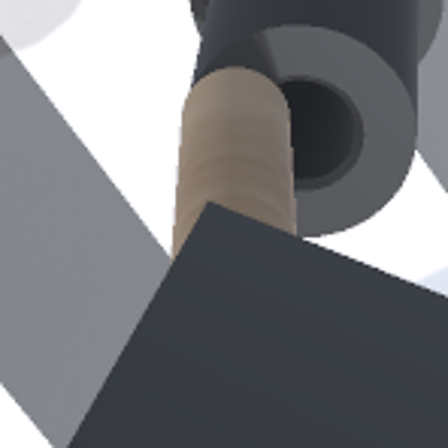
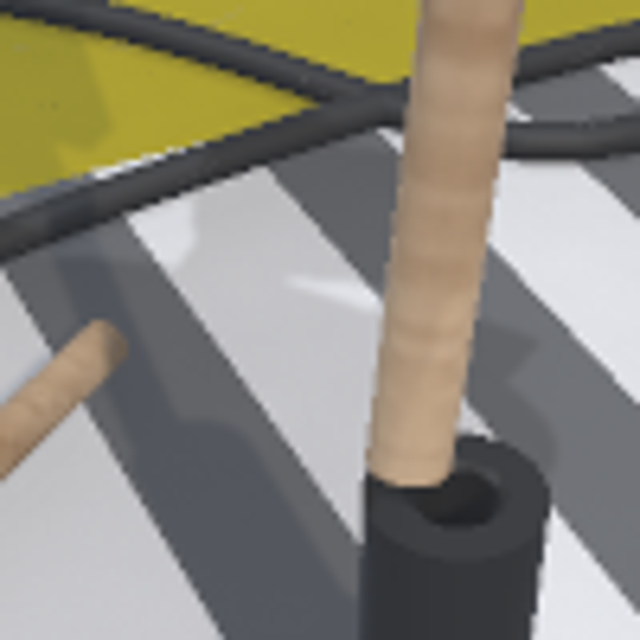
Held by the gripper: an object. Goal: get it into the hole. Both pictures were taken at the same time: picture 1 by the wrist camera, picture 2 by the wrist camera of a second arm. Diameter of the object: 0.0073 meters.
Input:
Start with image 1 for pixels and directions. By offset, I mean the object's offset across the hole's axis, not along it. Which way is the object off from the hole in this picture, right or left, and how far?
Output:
Left, 4.5 mm
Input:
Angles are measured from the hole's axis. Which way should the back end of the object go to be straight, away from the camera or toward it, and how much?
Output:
Away from the camera, 7 degrees.
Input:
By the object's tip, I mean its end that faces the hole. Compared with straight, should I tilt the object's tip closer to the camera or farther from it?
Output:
Closer to the camera.
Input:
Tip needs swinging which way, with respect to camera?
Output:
Toward the camera.
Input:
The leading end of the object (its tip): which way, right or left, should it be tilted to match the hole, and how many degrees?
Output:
Right, 3°
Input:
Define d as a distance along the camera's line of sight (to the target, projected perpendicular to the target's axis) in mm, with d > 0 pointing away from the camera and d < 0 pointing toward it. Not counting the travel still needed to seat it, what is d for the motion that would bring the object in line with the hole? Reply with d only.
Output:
1.1
